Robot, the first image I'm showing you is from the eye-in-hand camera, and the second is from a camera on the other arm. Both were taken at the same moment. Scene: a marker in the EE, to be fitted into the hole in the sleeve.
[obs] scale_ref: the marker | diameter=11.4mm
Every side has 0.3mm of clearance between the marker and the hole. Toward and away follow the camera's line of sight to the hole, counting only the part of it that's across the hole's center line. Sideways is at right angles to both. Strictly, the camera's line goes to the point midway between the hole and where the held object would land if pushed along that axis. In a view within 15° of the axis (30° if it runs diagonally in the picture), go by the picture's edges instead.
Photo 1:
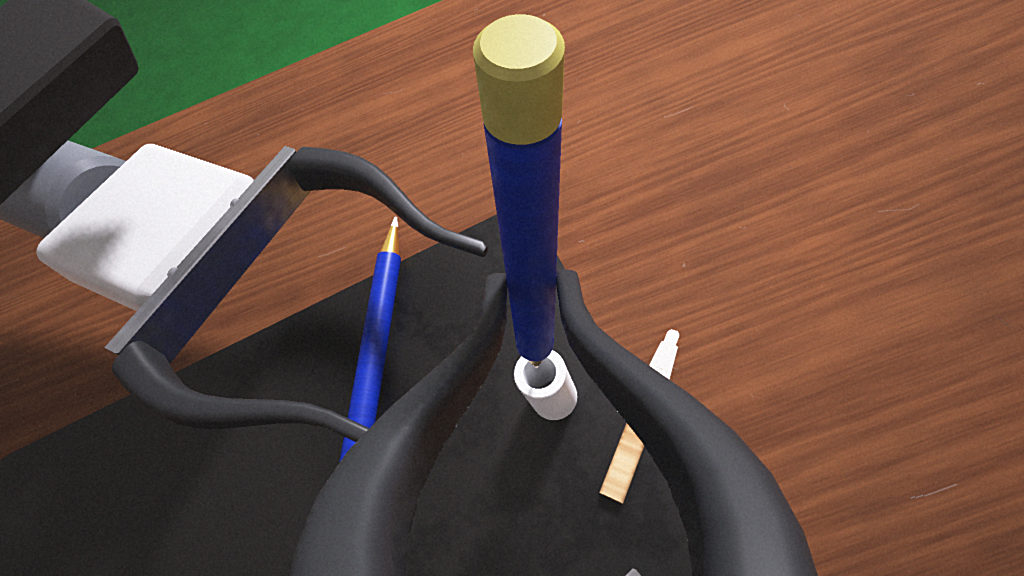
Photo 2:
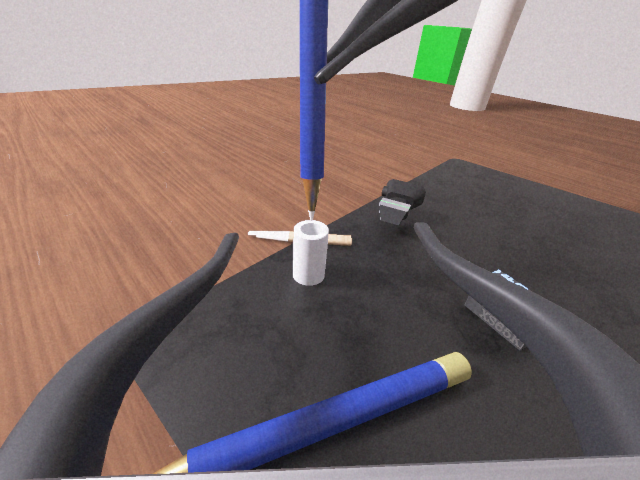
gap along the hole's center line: 5.3 mm
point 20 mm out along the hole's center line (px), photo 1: [527, 352]
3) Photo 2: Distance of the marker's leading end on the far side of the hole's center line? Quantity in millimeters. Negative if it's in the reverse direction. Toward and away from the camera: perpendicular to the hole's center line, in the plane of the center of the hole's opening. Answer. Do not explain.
-0.3
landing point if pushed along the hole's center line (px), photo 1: [539, 371]
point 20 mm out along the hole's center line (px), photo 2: [313, 194]
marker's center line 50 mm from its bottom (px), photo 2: [312, 116]
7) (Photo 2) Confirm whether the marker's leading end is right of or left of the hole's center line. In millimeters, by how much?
left, 0.3 mm
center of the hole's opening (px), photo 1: [539, 372]
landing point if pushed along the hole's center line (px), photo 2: [311, 229]
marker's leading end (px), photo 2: [311, 220]
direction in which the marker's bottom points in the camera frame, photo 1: [0.04, 0.43, 0.90]
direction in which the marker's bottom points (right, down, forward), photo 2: [-0.02, 0.91, 0.42]
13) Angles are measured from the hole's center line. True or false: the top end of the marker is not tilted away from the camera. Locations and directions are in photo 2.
False
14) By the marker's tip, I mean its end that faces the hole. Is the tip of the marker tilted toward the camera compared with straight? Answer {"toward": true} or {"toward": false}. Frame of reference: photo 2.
{"toward": true}
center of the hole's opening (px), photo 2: [311, 229]
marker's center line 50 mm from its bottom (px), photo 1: [533, 308]
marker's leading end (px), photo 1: [536, 366]
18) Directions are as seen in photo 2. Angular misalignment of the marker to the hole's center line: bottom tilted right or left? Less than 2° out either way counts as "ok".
right
